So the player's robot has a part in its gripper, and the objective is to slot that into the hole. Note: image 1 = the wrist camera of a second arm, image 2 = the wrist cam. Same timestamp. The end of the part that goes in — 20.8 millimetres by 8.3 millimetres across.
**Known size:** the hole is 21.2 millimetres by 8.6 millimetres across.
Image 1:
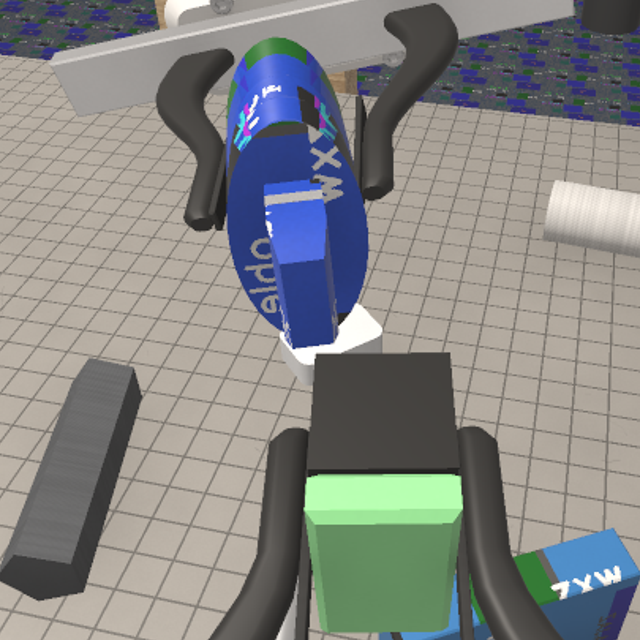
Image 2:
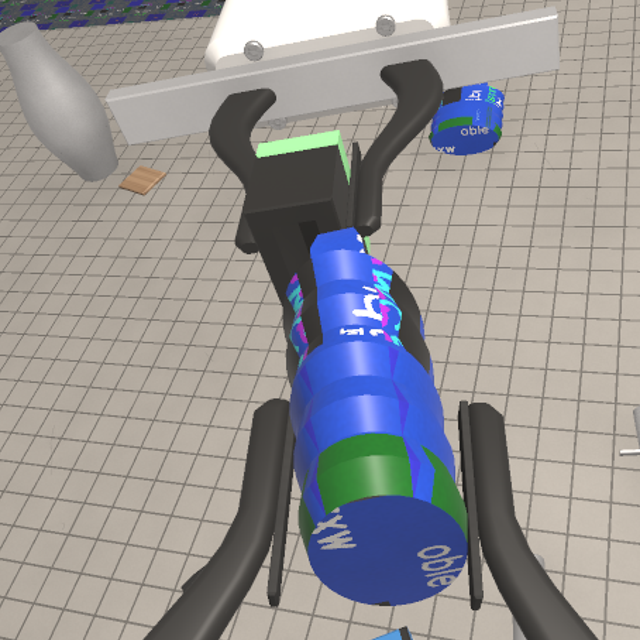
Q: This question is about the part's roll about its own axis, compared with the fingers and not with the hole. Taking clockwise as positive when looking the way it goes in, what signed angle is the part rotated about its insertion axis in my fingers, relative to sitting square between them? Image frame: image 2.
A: -10°

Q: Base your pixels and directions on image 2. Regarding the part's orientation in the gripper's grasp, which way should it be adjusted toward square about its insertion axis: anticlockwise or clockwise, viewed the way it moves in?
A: Clockwise

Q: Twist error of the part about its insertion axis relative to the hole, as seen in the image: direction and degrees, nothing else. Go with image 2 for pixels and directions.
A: clockwise 2°

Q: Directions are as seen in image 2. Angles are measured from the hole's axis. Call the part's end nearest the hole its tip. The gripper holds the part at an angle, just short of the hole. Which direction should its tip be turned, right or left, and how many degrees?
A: Right, 10 degrees

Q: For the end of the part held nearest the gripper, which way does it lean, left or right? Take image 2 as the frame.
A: right

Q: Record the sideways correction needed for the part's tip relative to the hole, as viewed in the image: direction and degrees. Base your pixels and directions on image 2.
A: Right, 10°

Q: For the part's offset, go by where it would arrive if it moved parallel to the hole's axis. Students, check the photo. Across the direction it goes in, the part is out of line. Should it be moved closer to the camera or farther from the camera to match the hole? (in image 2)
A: Farther

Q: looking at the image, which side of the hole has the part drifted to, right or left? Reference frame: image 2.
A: right

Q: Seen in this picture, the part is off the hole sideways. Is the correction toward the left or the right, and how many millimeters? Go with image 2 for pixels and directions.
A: Toward the left, 6 mm

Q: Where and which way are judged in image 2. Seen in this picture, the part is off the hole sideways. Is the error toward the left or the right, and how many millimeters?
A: Toward the right, 6 mm

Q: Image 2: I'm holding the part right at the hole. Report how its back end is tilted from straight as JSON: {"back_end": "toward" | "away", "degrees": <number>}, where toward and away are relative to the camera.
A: {"back_end": "away", "degrees": 4}

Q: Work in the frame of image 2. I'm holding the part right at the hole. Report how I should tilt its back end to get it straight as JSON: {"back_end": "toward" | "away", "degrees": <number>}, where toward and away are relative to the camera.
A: {"back_end": "toward", "degrees": 4}

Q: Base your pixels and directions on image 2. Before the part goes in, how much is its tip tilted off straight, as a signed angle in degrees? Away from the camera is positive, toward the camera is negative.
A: -4°
